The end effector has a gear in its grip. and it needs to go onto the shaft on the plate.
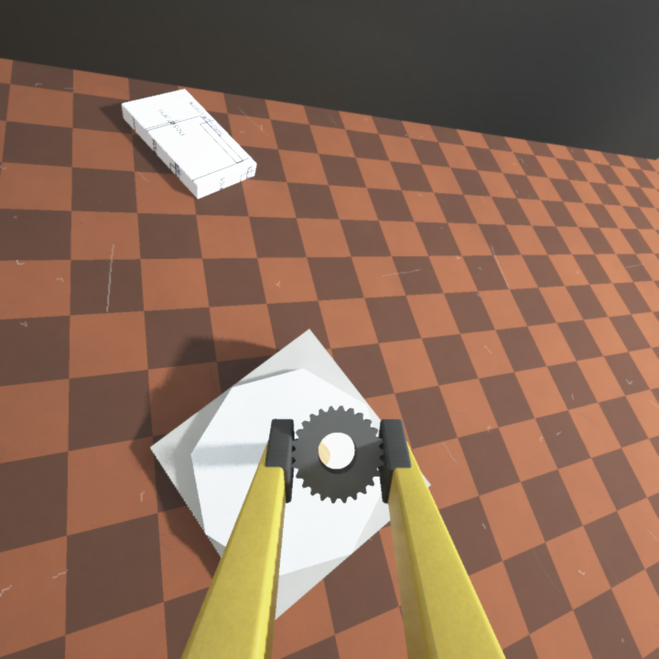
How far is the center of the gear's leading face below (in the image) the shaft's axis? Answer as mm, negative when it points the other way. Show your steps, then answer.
Leading end at (336, 449), shaft at (318, 455)
Gap along the axis ≈ 44.9 mm
Pushed straight on, it lands at (333, 439)
Its miss has a component of 16.0 px up in the image
Scale that way ≈ 2.58 px/mm
Offset = 16.0 / 2.58 = 6.2 mm
So: -6.2
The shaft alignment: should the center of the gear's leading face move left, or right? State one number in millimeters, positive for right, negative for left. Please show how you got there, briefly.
Leading end at (336, 449), shaft at (318, 455)
Gap along the axis ≈ 44.9 mm
Pushed straight on, it lands at (333, 439)
Its miss has a component of 14.3 px right
Scale that way ≈ 2.47 px/mm
Offset = 14.3 / 2.47 = 5.8 mm
So: -5.8
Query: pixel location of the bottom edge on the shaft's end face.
(318, 468)
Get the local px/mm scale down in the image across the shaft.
2.6
